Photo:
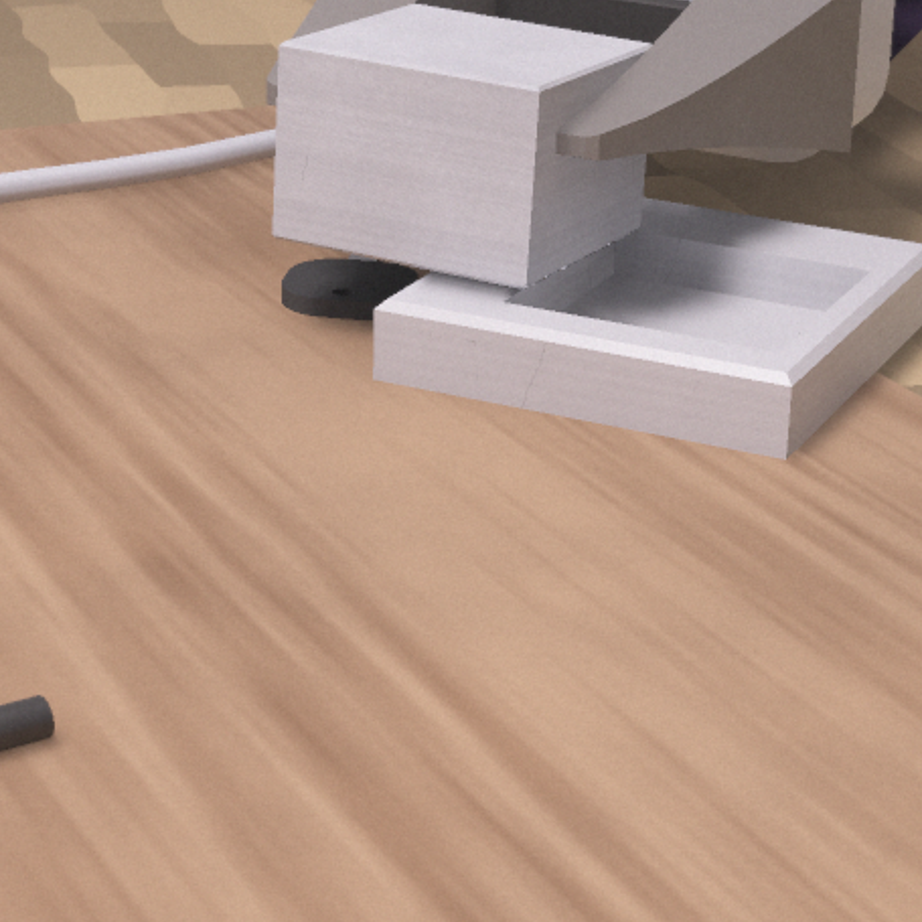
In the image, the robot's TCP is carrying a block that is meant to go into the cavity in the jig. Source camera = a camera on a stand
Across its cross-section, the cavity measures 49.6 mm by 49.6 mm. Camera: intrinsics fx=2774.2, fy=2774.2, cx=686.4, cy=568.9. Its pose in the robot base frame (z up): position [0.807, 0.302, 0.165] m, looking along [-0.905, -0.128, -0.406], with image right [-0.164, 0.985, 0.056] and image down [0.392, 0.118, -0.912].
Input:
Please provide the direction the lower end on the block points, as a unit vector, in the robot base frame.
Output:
[0.04, -0.03, -1.00]
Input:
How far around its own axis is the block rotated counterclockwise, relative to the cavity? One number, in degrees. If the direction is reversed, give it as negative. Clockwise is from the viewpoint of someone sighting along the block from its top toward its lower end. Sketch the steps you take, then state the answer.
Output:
Across its lower end, its midline runs from [343, 211] to [581, 259]
Matched to the cavity, that would run from [342, 212] to [583, 258]
So it's rolled about 1° clockwise
Answer: -1
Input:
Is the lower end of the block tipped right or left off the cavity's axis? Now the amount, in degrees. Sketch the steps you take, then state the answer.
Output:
Lower end at [461, 234]
30 mm back along its center line: [471, 68]
If it were straight, that would be at [465, 69]
The difference has a component of 5.7 px right
At about 5.74 px/mm, that's 5.7 / 5.74 = 1.0 mm
Its top leans asin(1.0 / 30) = 2° that way, so its lower end points left
Answer: 2° left
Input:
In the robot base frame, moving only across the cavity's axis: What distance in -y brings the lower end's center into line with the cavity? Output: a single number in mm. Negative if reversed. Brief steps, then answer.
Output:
Move right ≈ 41.1 mm, along [-0.19, 0.98, 0.00]
Move away from the camera ≈ -18.2 mm, along [-0.98, -0.19, 0.00]
y: 41.1 × 0.98 + -18.2 × -0.19 = 43.7 mm
Answer: -43.7
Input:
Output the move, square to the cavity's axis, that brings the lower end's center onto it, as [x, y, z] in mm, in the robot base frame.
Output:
[10.1, 43.8, 0.0]
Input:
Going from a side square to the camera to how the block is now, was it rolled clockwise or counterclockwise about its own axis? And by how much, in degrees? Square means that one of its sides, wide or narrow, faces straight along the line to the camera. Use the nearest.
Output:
26° clockwise
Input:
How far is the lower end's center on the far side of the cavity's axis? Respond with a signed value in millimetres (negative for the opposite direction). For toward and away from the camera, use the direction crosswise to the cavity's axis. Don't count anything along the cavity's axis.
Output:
18.2
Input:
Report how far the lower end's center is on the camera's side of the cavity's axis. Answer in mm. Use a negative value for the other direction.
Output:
-18.2
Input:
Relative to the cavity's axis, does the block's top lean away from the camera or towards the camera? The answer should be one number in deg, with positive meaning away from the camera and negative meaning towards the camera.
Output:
2
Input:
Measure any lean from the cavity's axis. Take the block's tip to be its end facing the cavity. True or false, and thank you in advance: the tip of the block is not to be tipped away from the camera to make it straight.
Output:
False
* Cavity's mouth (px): [692, 286]
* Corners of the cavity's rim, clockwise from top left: [502, 302], [615, 227], [871, 271], [778, 352]
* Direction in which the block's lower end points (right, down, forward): [-0.09, 0.92, 0.37]
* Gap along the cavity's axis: 1.6 mm
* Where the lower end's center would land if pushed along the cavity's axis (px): [460, 243]
